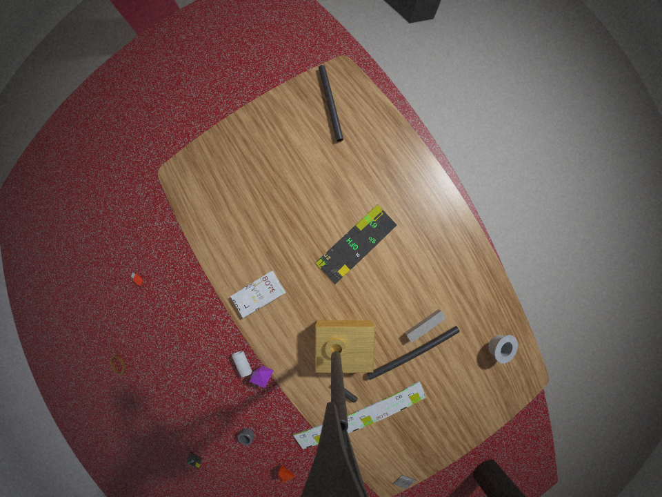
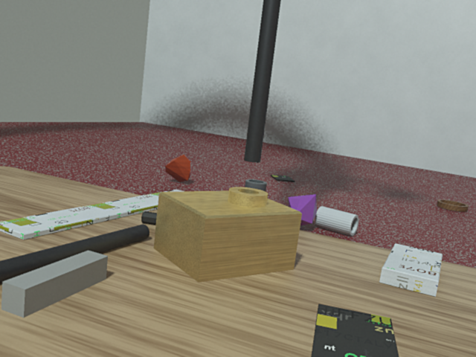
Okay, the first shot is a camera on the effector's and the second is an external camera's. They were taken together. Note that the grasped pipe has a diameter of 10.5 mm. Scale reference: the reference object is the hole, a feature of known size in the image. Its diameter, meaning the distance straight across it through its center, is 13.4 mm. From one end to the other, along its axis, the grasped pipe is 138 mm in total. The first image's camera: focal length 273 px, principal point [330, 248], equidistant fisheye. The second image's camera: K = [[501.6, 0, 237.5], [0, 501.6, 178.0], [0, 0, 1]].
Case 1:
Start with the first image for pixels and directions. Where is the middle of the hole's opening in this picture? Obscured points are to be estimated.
[336, 349]
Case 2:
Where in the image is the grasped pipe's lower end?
[336, 355]
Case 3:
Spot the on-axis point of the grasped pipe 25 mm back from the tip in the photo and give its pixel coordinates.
[336, 363]
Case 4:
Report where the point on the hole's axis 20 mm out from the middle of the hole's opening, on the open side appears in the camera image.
[336, 355]
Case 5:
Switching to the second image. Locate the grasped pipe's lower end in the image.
[252, 161]
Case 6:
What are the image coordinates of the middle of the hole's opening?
[248, 191]
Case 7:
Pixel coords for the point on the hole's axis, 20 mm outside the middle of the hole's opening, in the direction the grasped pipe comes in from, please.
[252, 160]
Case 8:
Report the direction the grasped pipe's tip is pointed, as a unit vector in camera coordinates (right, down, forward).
[-0.12, 0.98, 0.17]
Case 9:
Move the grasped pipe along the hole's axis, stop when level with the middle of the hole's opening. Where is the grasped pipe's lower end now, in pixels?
[248, 191]
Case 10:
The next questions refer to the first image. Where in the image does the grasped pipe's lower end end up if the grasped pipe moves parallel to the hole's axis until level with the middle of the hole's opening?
[335, 350]
